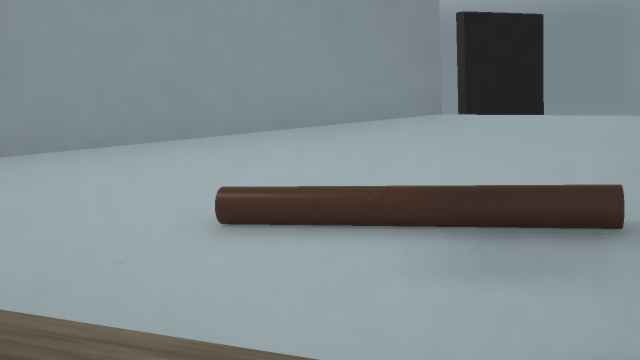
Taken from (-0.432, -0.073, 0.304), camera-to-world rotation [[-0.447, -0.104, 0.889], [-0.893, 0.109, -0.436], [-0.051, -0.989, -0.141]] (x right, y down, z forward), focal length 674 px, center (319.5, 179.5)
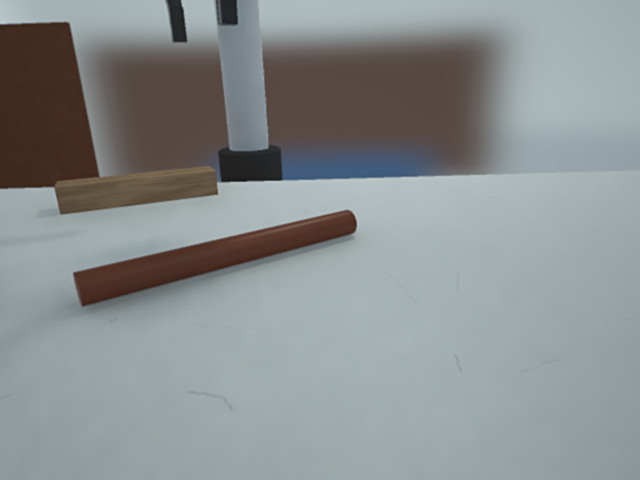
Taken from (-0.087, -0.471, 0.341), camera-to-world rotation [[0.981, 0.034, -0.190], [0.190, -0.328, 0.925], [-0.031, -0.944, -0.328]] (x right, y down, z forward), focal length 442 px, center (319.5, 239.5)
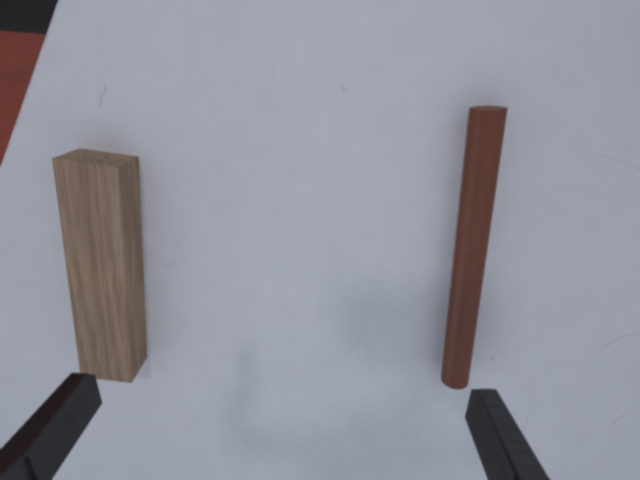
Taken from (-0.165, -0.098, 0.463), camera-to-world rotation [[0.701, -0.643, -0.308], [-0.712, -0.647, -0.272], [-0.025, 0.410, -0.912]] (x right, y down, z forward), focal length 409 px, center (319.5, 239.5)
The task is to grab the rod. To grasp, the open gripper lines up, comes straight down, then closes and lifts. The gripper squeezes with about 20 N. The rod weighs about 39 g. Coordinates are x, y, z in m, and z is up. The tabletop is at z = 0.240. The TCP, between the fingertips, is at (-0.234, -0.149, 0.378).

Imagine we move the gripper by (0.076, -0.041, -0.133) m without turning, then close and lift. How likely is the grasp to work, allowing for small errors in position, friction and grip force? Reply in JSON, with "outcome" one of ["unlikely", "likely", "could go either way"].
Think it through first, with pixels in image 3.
Open fingertips: (366, 172) and (553, 178)
Their height above the table: 0.005 m
Way in: clear.
The fingers overlap it by 0.013 m from their tips.
Width at the pads: 0.019 m
Once gripped, the pads press on it about 5° from head-on.
Weight: about 39 g
Center of mass: (468, 264), 0.052 m horizontally from the middle of where it's gripped
The pads can hold that.
Answer: {"outcome": "likely"}
